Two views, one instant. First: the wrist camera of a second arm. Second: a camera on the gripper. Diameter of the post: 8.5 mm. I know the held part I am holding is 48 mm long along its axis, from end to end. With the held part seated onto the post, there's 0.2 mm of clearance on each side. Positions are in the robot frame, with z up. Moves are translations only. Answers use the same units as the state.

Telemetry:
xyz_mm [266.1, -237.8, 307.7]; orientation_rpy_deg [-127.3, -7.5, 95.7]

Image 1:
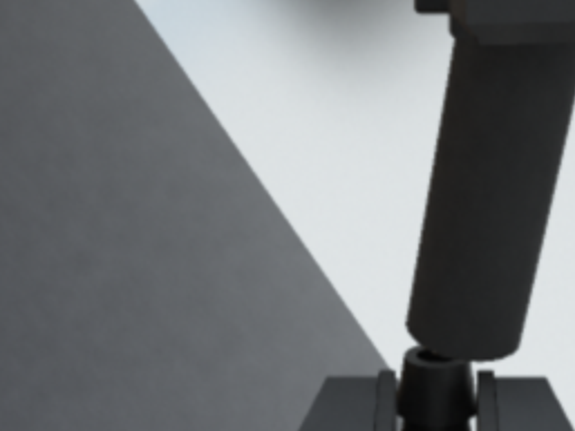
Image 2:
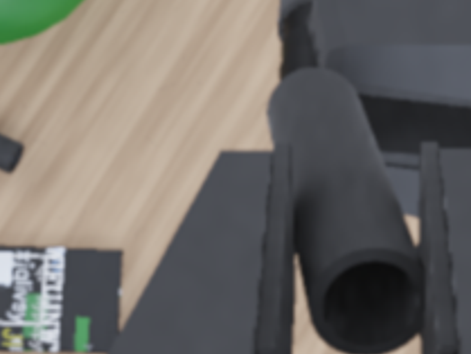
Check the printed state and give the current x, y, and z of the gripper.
[266.1, -237.8, 307.7]
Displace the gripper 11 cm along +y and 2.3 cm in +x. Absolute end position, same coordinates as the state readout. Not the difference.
[289.1, -127.8, 307.7]
